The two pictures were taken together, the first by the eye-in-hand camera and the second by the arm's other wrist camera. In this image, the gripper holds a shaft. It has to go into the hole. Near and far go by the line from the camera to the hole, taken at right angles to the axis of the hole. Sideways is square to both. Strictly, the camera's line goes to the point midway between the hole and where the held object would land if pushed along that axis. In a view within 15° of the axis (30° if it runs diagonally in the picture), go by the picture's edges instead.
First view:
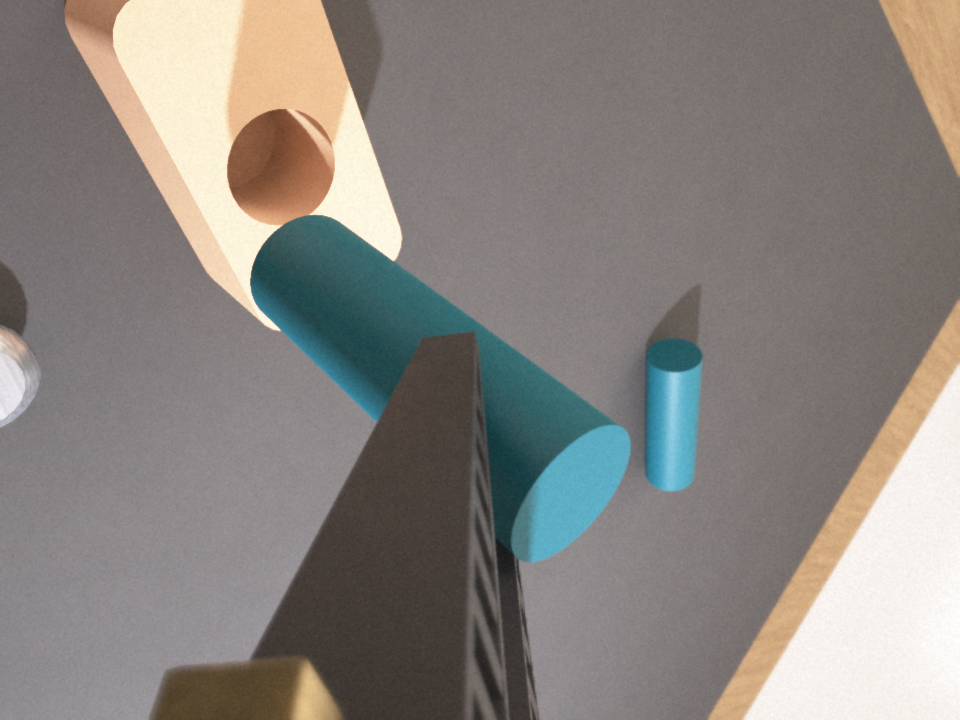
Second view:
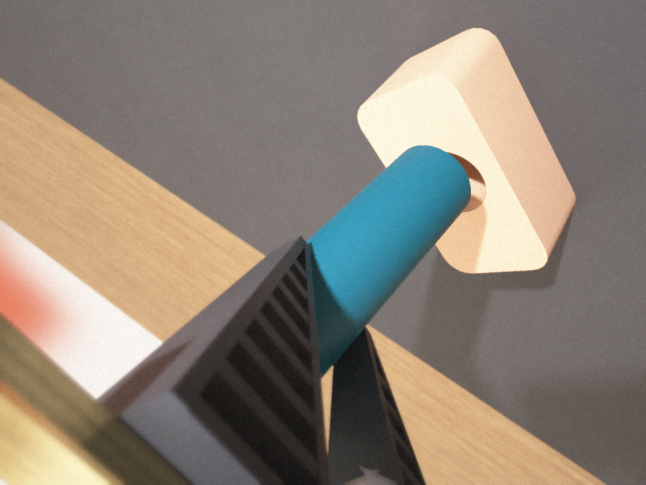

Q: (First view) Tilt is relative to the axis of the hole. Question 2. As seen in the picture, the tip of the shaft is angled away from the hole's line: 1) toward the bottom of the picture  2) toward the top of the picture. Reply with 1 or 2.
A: 2

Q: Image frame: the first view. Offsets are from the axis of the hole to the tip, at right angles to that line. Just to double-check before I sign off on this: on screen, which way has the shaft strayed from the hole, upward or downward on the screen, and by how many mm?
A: Downward, 18 mm

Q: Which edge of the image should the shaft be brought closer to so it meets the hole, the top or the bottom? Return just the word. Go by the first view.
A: top

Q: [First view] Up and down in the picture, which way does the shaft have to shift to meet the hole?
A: Up

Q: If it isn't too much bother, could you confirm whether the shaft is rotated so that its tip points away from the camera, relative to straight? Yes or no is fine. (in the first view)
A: No

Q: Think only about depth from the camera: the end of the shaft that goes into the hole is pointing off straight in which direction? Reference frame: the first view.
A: Toward the camera
